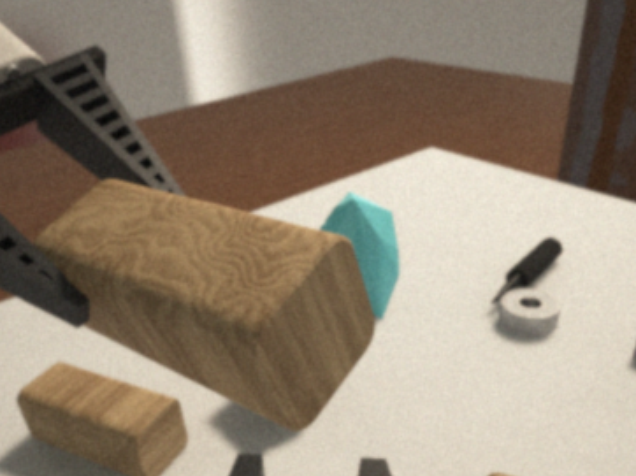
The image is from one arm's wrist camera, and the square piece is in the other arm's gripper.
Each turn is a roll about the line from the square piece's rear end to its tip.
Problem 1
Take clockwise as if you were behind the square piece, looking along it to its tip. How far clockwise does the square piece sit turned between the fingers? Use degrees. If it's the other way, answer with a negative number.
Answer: +11.5
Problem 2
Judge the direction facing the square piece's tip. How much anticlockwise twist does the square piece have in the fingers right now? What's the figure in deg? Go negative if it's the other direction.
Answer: +11.5
